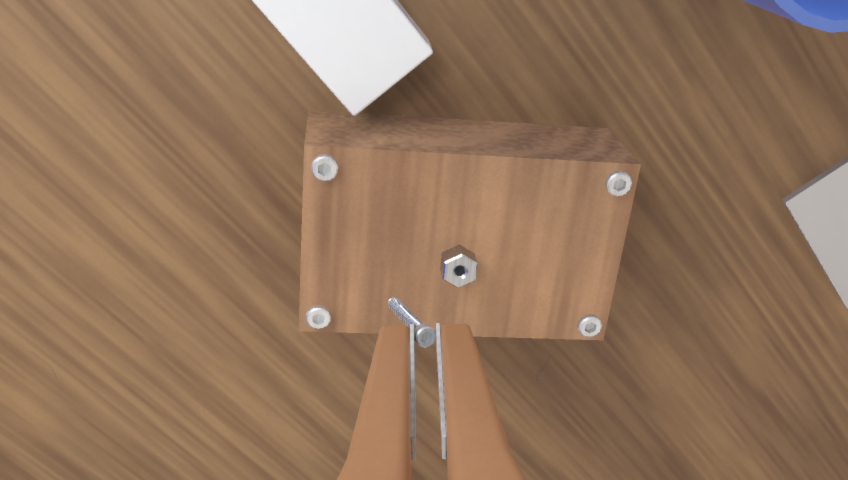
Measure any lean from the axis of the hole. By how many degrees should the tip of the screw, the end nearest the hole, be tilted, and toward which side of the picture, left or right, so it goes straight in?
16° to the right
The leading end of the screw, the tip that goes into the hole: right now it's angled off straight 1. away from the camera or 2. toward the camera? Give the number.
1
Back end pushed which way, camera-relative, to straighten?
Away from the camera.
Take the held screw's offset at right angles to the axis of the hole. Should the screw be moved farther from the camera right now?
Yes
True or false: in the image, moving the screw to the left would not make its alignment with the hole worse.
False
